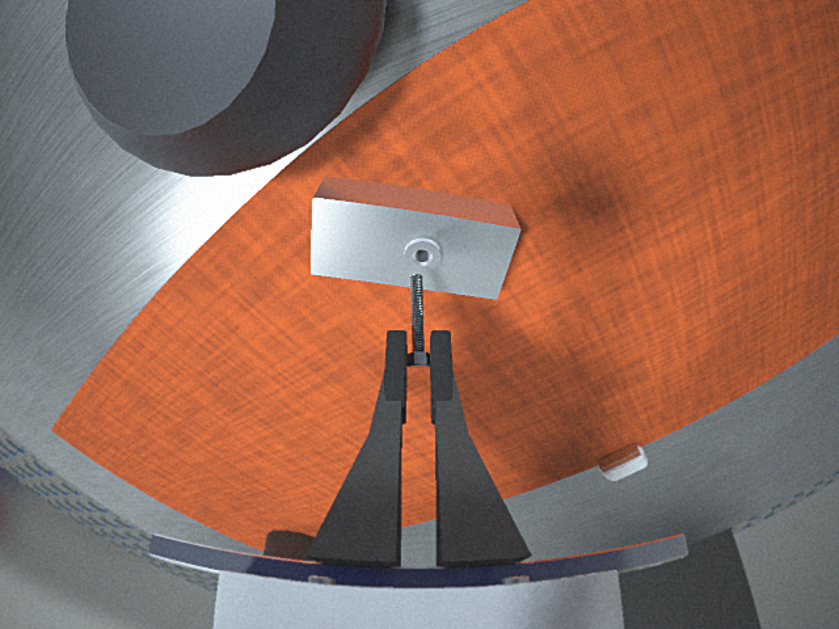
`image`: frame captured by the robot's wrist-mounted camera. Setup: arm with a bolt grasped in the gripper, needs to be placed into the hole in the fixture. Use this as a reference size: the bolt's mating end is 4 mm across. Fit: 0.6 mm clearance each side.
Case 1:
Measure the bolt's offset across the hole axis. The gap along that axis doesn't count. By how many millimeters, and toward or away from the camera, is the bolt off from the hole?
0.9 mm toward the camera.
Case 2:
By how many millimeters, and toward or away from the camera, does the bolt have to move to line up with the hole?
0.9 mm away from the camera.
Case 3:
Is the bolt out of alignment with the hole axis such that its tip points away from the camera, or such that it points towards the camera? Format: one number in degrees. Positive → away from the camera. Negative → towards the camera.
-32
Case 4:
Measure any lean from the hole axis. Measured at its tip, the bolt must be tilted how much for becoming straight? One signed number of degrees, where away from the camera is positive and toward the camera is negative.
+32°
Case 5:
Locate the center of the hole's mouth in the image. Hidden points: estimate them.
(422, 257)
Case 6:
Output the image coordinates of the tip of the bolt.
(416, 276)
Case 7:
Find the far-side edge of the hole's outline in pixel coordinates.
(422, 263)
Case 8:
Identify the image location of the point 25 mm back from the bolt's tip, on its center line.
(418, 354)
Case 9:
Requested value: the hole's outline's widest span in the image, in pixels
15 px
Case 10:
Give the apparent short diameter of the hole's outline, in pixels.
13 px
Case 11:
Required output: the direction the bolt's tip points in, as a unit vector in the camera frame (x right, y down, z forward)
[-0.02, -0.95, 0.32]
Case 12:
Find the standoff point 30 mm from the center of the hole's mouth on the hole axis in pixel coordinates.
(423, 313)
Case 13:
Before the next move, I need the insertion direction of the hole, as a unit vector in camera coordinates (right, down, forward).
[0.00, -0.63, 0.78]
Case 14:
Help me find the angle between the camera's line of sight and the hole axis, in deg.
32°
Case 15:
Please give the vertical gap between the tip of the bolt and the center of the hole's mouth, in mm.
12.5 mm
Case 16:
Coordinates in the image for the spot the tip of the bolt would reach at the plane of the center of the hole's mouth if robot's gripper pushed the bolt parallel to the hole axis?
(416, 255)
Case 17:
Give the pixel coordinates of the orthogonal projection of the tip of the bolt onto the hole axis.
(422, 278)
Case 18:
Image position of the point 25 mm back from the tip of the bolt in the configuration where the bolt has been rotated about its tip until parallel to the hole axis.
(416, 329)
